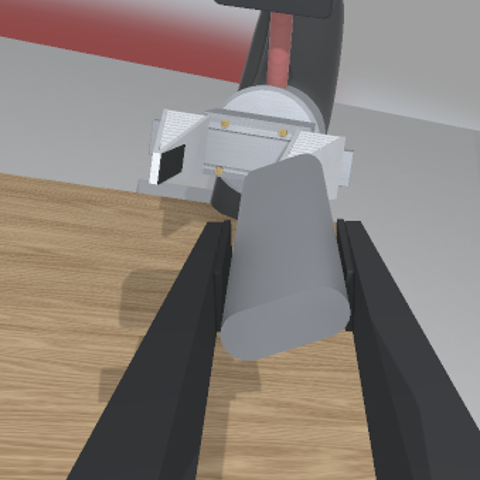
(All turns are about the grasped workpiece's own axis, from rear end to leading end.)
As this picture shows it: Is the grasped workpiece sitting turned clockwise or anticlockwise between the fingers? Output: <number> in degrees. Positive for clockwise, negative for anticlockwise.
-19.3
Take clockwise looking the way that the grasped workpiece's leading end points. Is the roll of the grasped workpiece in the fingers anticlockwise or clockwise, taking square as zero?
anticlockwise
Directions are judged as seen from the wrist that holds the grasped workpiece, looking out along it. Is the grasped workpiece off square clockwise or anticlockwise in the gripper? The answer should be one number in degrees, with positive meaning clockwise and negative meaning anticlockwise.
-19.3
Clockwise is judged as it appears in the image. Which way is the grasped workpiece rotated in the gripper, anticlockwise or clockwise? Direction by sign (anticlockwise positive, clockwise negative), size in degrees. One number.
19.3
